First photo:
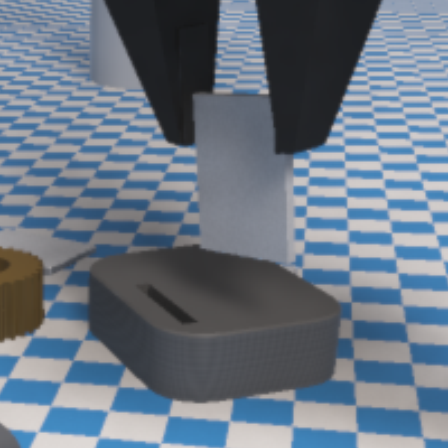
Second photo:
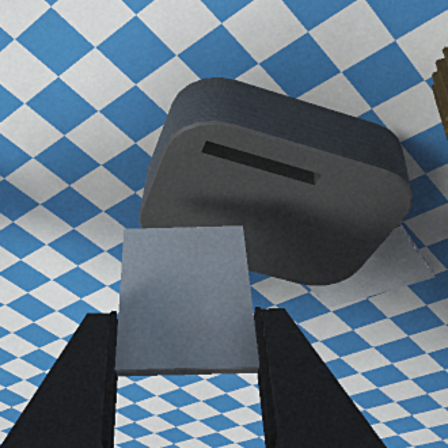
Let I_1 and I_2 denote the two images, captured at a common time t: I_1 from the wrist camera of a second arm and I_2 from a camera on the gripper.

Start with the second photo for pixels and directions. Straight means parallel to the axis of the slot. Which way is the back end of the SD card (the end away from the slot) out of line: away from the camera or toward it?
Toward it
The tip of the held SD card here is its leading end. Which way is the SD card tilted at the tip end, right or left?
Left
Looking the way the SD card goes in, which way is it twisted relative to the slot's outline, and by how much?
Counterclockwise, 18°
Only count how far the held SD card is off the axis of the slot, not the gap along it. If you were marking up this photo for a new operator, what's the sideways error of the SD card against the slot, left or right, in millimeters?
Left, 15.0 mm
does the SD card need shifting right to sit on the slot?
yes
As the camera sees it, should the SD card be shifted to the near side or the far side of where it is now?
the near side
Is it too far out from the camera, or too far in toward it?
Too far out from the camera, 8.0 mm.
